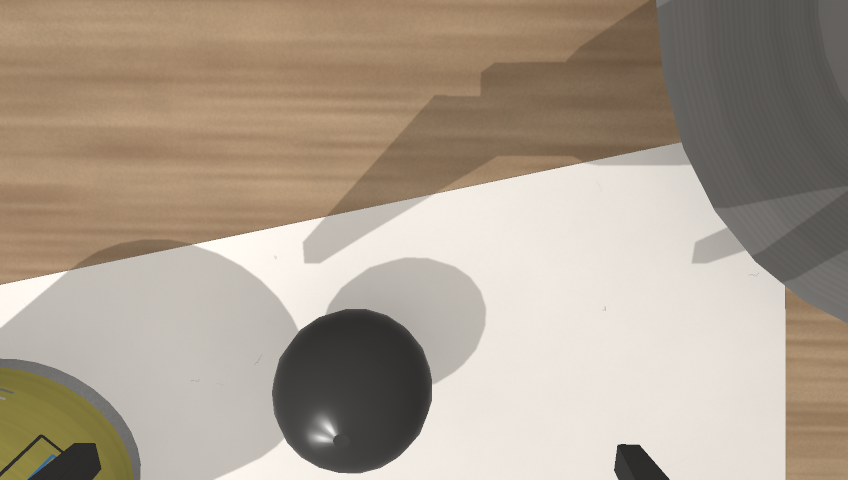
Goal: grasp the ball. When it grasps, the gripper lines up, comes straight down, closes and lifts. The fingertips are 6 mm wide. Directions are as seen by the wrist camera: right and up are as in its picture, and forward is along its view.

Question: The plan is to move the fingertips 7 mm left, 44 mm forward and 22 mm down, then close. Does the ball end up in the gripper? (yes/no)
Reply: no

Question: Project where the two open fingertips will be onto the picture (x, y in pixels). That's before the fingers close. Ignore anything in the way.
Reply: [171, 467] and [531, 468]

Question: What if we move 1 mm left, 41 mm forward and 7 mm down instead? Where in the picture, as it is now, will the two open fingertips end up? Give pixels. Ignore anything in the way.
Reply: [189, 420] and [558, 421]

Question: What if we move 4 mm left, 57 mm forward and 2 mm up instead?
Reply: [201, 371] and [533, 371]

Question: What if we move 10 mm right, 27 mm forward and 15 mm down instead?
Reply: [206, 472] and [615, 474]

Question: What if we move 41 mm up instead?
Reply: [98, 247] and [615, 247]

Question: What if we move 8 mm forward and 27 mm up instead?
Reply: [121, 313] and [602, 313]

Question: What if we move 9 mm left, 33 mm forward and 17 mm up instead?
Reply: [143, 338] and [533, 338]
